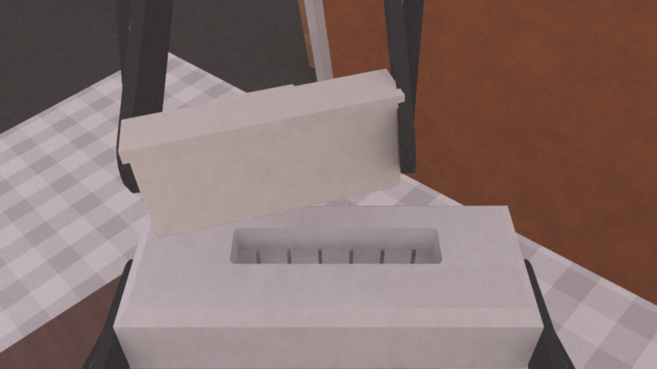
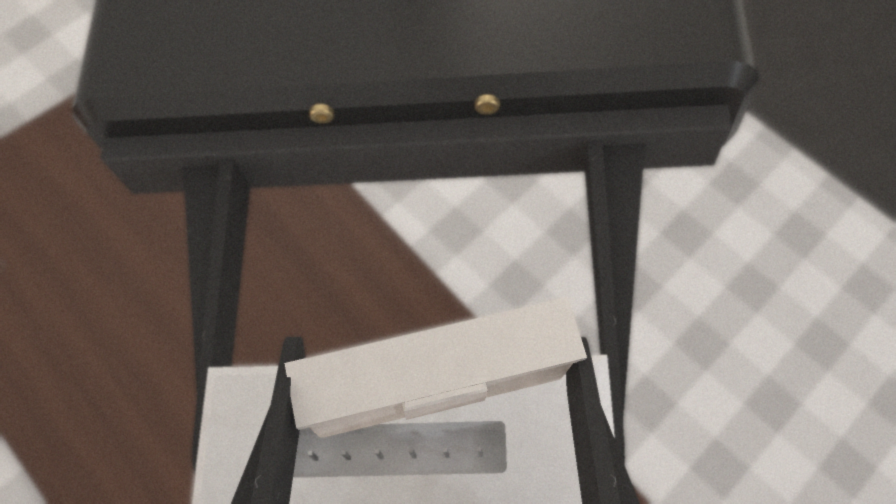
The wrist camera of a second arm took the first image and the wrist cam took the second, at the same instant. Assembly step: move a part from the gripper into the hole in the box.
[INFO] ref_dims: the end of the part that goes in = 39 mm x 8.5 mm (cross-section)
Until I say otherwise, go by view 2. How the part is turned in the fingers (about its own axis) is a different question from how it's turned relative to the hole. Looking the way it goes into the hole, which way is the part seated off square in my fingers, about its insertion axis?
Counterclockwise
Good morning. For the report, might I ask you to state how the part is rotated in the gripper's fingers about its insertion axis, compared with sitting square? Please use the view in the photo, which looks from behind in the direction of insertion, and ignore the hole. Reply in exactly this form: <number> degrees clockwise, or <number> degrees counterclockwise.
14 degrees counterclockwise
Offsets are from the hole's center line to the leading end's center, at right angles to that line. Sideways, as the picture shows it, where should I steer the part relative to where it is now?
Further left
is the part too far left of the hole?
no
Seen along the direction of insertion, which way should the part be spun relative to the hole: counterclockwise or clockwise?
It should be spun clockwise.
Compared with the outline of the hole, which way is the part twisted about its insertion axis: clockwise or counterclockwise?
It's twisted counterclockwise.
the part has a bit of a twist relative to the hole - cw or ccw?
ccw
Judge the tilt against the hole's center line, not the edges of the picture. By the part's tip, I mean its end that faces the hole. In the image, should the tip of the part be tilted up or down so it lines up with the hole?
down
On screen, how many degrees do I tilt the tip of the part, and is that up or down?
6°, down
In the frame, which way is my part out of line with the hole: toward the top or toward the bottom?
top
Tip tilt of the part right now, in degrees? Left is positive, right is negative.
+6°
